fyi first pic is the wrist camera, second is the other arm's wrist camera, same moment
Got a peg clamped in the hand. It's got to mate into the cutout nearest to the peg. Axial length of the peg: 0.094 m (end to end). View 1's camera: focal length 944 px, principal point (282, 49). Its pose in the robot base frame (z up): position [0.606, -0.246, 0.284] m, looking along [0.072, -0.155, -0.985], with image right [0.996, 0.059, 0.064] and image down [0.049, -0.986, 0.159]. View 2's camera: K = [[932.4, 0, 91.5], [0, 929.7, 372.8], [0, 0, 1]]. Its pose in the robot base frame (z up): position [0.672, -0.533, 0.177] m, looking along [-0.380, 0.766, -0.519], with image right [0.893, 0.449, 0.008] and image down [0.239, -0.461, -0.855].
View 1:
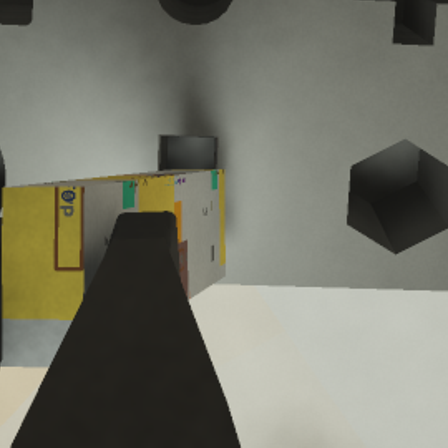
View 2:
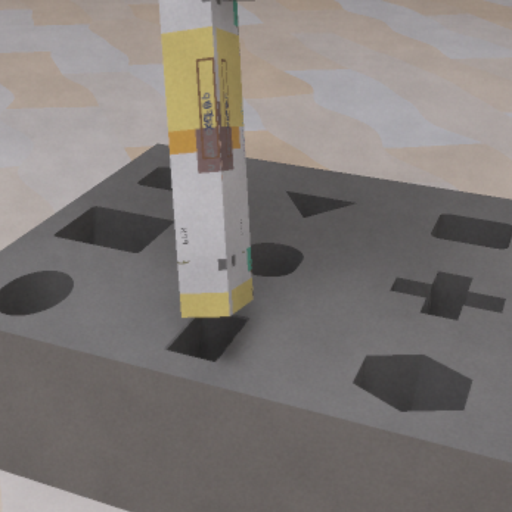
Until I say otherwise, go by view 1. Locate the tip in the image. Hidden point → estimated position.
(199, 222)

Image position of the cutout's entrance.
(186, 189)

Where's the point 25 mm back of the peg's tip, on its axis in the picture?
(171, 231)

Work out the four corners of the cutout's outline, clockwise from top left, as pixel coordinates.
(160, 136), (216, 138), (211, 240), (156, 239)

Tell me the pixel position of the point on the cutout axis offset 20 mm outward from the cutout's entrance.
(182, 215)

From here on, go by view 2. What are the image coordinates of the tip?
(218, 308)

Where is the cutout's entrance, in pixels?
(208, 333)

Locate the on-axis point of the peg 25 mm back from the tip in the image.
(212, 211)

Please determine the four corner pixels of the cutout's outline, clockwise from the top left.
(202, 307), (248, 318), (214, 361), (165, 348)

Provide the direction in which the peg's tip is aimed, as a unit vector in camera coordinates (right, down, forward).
[0.09, 0.97, 0.22]

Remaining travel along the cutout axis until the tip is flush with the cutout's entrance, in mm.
10.8 mm

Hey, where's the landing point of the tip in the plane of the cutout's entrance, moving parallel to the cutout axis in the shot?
(215, 343)

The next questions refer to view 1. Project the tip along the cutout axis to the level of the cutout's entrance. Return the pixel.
(200, 207)

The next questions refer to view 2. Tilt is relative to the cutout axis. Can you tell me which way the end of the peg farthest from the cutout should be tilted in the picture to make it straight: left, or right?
Right

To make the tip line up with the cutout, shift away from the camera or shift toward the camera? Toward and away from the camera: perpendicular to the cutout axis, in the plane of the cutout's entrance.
away

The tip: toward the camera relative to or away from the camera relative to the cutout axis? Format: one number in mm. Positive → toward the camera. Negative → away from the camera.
5.7

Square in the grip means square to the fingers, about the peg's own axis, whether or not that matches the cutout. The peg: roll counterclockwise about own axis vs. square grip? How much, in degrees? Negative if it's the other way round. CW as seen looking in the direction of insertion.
-1

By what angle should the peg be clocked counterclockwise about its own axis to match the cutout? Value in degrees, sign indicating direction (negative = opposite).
-5

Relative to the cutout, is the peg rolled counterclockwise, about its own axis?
yes

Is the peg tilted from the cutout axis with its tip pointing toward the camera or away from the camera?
toward
